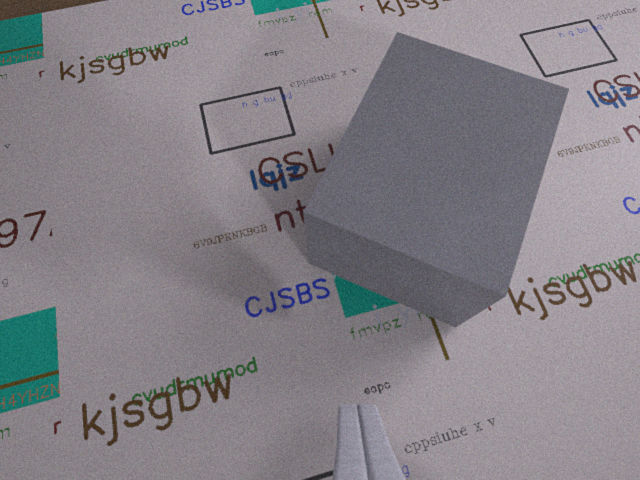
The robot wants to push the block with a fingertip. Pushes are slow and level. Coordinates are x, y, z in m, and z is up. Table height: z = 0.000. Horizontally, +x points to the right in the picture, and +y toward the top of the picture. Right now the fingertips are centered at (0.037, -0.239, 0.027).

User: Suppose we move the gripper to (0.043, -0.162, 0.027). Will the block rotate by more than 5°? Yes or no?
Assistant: Yes

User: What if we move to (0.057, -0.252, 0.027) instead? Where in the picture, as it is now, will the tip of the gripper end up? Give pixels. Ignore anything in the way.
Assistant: (432, 468)

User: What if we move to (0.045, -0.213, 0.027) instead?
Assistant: (381, 320)

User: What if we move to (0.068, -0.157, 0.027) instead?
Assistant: (439, 161)
